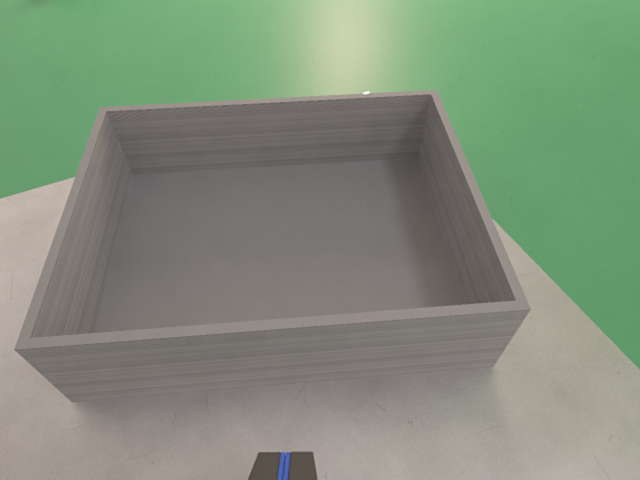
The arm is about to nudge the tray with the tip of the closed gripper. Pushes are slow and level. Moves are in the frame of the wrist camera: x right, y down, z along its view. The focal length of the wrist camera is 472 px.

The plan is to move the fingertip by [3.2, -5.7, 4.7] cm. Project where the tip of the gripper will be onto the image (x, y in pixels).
[374, 263]

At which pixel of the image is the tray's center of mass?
[279, 235]

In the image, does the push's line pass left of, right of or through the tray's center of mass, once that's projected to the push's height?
Right of it

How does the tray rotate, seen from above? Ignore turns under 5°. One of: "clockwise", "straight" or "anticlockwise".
anticlockwise
